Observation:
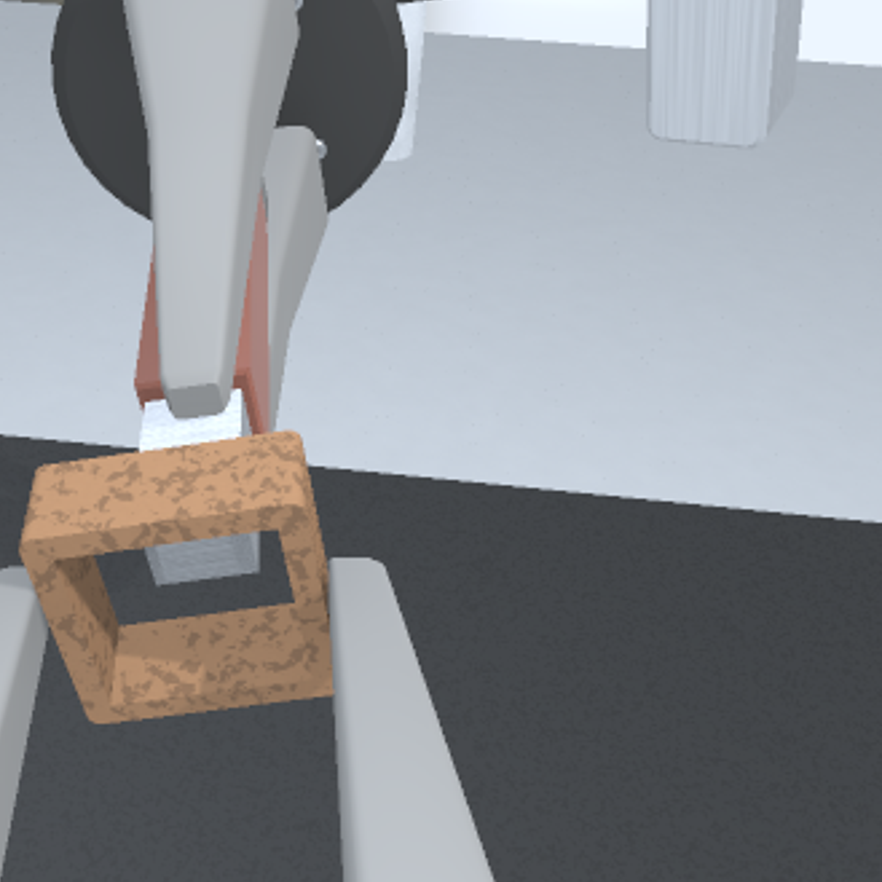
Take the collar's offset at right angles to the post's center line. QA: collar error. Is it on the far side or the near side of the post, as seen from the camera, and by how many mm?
Near side, 1.9 mm
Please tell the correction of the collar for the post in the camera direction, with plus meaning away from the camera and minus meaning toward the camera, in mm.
+1.9 mm
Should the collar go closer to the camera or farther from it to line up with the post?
Farther
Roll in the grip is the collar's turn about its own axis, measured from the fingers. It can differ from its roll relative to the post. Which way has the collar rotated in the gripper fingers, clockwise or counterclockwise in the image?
Counterclockwise
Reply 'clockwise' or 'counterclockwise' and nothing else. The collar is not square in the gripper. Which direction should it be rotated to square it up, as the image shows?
clockwise
